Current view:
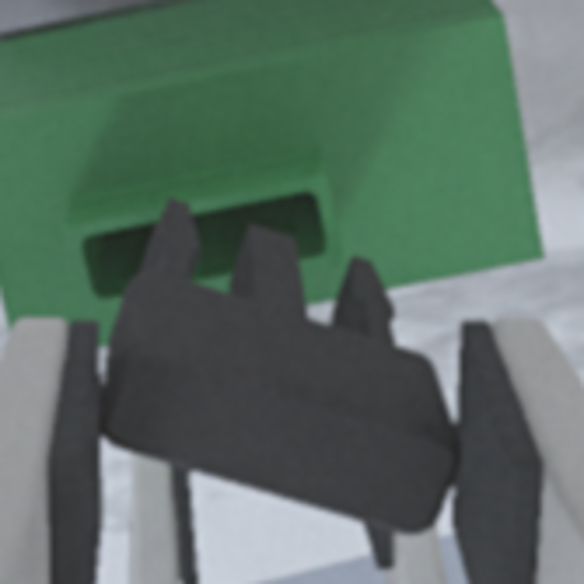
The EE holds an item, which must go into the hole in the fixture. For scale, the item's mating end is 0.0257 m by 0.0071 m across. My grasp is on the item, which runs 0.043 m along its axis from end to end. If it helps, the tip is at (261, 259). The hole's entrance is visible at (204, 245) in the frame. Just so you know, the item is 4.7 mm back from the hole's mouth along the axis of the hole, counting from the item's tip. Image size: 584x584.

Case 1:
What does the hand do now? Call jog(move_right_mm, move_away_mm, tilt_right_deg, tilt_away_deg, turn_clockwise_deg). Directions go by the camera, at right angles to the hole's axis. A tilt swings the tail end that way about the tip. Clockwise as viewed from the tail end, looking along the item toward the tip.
jog(-6.0, -0.1, 0, 3, -30)

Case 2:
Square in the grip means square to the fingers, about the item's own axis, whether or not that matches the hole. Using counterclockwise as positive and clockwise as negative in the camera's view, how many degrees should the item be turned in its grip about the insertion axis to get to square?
+18°

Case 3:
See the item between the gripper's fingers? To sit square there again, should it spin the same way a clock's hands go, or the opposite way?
It should spin the opposite way to a clock's hands, by 18°.

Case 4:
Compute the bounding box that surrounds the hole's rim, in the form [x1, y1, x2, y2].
[78, 188, 330, 301]

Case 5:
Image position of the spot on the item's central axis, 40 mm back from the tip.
(279, 427)

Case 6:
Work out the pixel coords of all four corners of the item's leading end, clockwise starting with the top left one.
(168, 197), (374, 261), (352, 320), (148, 257)

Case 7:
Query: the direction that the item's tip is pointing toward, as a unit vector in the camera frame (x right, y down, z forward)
[0.00, -0.22, 0.98]

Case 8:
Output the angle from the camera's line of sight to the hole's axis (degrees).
23°
